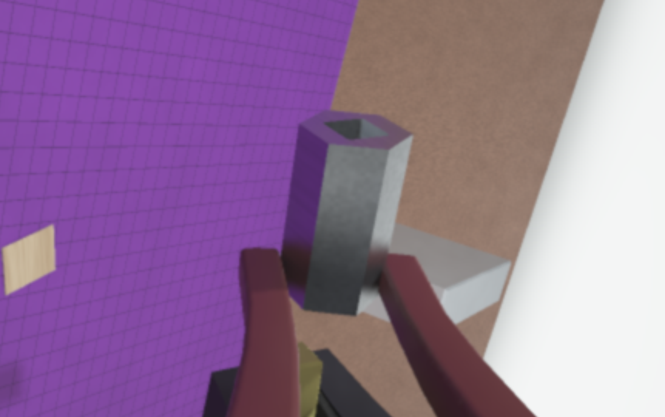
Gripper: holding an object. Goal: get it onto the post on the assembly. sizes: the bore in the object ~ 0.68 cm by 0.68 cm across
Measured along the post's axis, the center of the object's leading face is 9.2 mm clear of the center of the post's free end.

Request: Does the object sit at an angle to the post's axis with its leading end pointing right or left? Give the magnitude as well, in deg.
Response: left, 1°
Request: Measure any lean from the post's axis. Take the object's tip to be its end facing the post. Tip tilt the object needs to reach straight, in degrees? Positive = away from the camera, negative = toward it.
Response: -2°
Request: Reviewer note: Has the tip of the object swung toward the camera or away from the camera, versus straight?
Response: The tip has swung 2° away from the camera.
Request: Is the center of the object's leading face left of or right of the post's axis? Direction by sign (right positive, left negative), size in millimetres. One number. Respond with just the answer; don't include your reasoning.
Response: 3.4
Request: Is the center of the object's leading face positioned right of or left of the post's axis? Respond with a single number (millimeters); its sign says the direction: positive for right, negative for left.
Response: 3.4
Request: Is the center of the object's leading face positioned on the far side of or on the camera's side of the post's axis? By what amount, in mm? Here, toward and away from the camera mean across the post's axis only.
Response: far side, 4.6 mm
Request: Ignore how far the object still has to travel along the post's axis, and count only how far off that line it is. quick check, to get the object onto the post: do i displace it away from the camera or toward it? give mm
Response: toward the camera, 4.6 mm
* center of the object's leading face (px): (327, 290)
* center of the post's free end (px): (295, 353)
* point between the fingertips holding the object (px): (325, 261)
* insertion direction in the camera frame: [-0.03, 0.89, 0.45]
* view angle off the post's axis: 57°
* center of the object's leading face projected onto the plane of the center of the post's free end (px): (319, 341)
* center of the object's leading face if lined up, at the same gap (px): (302, 302)
